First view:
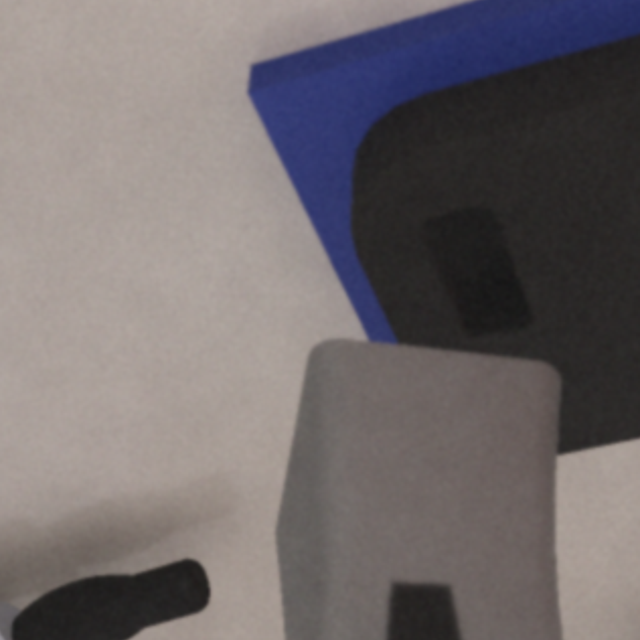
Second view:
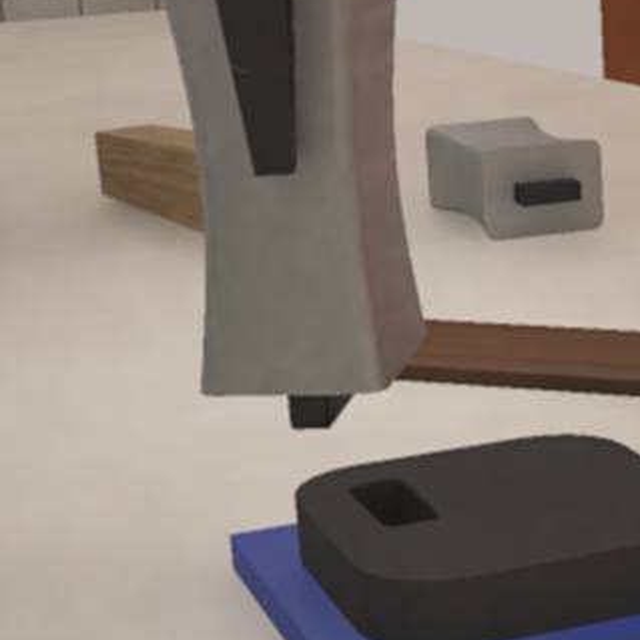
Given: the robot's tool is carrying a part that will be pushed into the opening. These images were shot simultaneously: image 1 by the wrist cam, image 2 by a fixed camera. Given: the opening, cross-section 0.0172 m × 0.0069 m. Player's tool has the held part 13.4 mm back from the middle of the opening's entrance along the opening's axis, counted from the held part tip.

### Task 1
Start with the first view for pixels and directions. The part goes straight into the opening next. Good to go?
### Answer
Not yet. Roll the part 28.0 degrees counterclockwise, as seen from its tail end. Move the part 7.5 mm right and 3.9 mm towards the camera. Then push it straight in.
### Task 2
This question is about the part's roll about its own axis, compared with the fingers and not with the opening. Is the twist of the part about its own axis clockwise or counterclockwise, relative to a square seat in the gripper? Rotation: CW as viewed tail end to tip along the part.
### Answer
Clockwise
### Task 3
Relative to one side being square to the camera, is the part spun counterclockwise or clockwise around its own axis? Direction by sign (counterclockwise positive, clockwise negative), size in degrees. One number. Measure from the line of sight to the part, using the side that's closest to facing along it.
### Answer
-11.0
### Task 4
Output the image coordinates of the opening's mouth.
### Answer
[478, 276]
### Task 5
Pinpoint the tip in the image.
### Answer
[408, 409]
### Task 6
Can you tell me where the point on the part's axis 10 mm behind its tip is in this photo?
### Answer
[410, 495]
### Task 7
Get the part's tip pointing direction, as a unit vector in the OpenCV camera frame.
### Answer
[0.03, -0.63, 0.78]
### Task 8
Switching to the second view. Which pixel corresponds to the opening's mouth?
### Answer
[392, 501]
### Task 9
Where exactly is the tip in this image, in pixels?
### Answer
[323, 412]
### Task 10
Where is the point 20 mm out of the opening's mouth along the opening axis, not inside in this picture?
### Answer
[380, 346]
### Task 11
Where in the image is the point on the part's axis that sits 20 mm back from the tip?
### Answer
[309, 249]
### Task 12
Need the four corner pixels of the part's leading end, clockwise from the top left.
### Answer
[318, 395], [354, 395], [329, 429], [290, 430]
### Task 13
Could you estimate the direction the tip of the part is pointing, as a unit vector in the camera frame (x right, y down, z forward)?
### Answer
[0.04, 0.96, 0.29]
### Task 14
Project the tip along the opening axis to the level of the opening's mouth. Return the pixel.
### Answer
[332, 517]
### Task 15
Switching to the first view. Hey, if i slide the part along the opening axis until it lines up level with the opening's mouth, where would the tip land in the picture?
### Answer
[405, 308]
